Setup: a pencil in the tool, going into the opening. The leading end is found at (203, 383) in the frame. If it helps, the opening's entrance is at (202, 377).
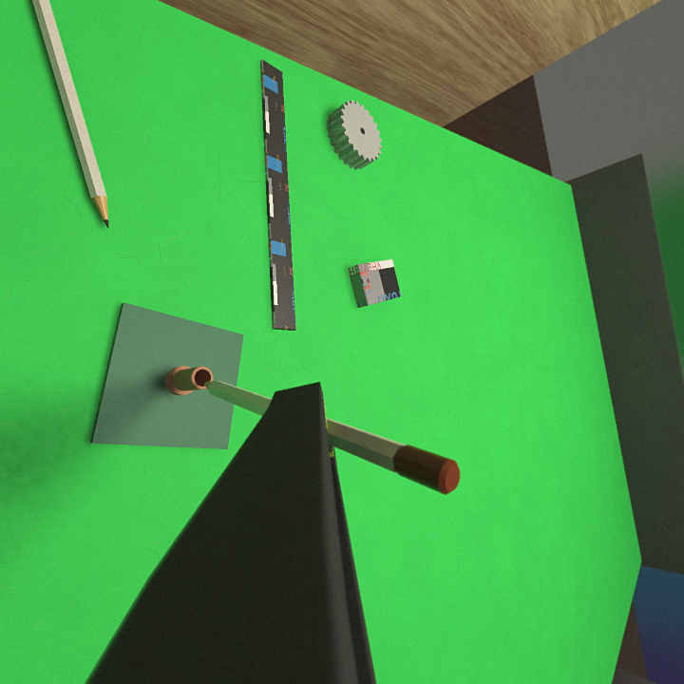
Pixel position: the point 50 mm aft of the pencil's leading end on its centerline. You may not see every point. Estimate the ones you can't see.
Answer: (252, 401)
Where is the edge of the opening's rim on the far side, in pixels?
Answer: (210, 376)
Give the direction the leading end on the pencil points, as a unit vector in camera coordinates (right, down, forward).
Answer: [-0.65, -0.06, 0.76]
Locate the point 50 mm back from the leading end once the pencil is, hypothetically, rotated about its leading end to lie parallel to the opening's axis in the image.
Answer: (261, 376)
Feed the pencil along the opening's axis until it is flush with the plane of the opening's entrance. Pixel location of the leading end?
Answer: (201, 383)
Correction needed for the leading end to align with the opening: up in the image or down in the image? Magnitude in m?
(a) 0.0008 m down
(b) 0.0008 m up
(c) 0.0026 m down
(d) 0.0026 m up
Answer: d
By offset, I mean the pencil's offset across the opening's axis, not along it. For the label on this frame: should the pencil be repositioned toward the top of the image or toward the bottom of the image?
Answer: Top
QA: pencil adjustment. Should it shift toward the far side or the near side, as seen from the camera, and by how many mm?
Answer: Far side, 1.2 mm
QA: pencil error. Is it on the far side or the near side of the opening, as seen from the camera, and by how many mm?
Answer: Near side, 1.2 mm
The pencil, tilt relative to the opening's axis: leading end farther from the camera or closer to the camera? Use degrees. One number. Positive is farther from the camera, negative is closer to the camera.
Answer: 5
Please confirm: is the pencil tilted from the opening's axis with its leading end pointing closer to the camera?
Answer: No
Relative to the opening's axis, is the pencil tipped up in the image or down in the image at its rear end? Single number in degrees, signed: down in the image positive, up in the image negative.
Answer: 11
